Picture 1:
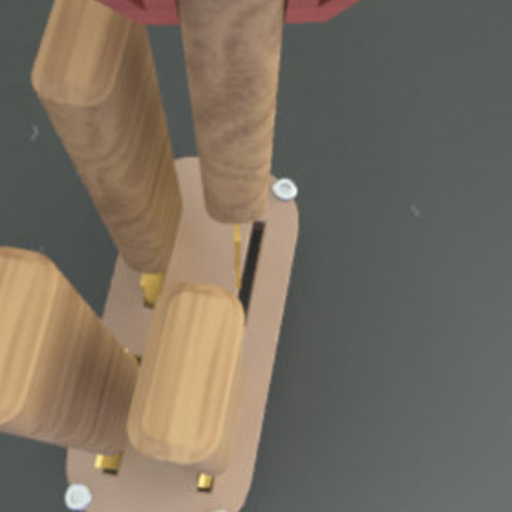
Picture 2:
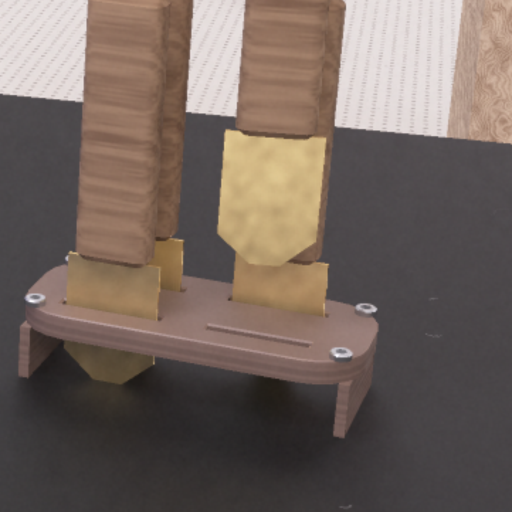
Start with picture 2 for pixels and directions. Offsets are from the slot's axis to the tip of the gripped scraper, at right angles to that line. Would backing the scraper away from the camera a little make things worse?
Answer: Yes

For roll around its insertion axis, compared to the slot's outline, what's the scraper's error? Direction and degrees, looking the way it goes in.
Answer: Counterclockwise 13°

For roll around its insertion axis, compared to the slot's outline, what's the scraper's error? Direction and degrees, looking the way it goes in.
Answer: Counterclockwise 13°
